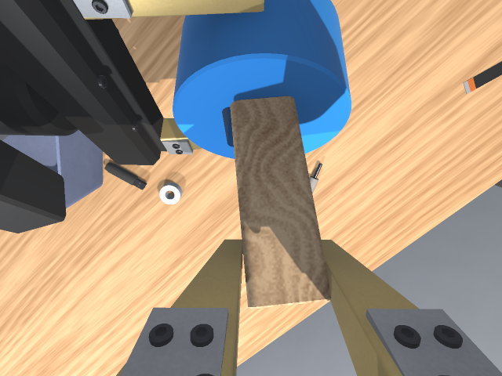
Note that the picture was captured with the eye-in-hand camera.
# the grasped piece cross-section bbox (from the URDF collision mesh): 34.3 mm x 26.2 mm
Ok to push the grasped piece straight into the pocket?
No. Swing the grasped piece's rear end 6 deg to the left, pivoting on its tip. Move the grasped piece 3.8 mm to the left and 8.5 mm further from the camera. Then slide it straight in.
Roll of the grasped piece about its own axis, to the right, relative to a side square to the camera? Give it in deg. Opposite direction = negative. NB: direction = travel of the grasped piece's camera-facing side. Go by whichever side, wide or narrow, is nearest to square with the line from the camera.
6
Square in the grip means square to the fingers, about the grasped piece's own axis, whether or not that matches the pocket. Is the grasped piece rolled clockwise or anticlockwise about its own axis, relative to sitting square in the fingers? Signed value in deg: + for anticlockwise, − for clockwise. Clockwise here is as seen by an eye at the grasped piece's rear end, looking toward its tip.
0
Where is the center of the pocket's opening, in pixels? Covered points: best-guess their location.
(253, 129)
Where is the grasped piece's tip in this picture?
(261, 122)
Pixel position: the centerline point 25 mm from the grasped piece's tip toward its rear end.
(267, 172)
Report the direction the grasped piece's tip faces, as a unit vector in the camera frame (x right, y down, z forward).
[-0.10, -0.94, 0.34]
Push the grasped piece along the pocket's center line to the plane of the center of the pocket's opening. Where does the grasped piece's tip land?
(261, 119)
